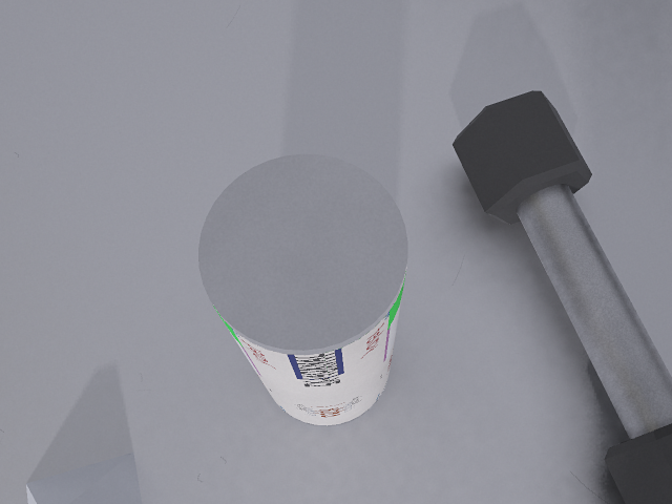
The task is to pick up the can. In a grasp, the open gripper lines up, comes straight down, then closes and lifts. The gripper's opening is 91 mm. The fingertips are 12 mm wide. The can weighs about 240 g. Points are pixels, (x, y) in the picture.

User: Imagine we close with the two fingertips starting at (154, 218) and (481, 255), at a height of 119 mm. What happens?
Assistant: It's held firmly, and lifts cleanly.
